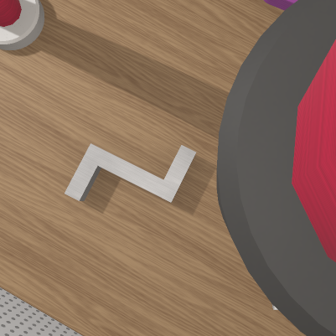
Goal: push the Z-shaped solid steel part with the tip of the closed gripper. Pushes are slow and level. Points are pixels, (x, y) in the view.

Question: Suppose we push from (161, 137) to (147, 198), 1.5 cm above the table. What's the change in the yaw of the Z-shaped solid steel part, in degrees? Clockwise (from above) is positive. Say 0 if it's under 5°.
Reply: 26
